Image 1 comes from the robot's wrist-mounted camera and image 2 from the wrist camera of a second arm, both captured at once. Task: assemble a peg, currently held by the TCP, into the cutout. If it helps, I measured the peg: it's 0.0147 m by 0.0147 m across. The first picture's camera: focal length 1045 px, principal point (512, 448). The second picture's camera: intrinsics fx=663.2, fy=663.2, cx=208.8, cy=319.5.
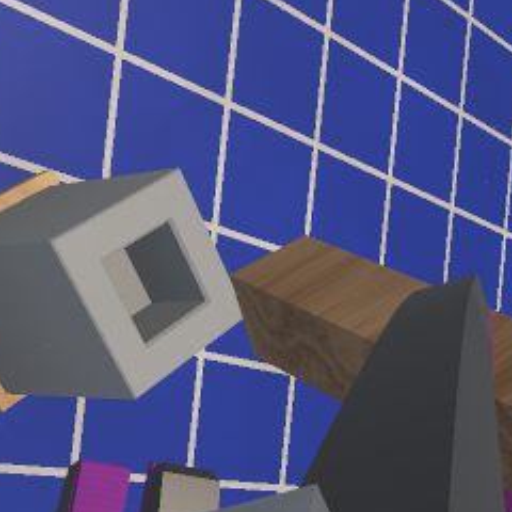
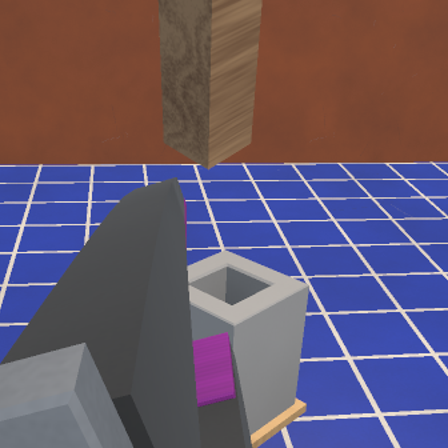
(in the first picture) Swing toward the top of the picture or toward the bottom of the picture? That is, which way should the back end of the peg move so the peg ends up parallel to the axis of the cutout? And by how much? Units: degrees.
up, 17°
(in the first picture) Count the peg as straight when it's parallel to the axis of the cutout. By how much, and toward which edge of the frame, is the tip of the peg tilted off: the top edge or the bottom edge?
17° toward the top edge
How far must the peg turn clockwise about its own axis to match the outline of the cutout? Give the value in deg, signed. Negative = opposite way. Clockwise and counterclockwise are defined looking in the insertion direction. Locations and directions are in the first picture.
0
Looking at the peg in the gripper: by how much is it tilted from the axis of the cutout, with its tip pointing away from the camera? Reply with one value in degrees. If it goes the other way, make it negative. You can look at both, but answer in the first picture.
8
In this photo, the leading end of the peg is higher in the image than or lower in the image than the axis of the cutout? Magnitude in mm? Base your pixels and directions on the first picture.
lower, 3 mm
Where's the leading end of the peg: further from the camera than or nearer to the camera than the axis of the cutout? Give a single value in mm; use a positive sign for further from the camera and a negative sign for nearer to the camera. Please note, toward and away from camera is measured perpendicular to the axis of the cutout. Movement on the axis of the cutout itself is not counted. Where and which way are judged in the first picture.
-9
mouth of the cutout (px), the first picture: (158, 281)
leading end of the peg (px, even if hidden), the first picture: (277, 294)
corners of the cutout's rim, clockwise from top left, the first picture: (104, 261), (170, 221), (208, 300), (147, 343)
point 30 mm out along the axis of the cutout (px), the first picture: (273, 276)
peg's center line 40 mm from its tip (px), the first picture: (454, 376)
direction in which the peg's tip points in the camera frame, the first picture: [-0.73, -0.36, 0.57]
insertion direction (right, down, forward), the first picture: [-0.83, -0.05, 0.55]
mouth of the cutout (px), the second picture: (229, 283)
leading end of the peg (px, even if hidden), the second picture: (207, 145)
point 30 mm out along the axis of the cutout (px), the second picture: (235, 178)
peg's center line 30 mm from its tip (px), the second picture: (209, 21)
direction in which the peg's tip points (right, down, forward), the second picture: [-0.02, 0.65, 0.76]
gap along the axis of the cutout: 40 mm
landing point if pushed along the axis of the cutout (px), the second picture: (202, 292)
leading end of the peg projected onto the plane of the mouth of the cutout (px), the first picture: (118, 300)
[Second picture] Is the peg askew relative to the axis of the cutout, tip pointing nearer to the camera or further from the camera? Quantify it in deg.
further, 19°
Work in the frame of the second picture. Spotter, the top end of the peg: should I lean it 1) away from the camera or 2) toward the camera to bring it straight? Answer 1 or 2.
1
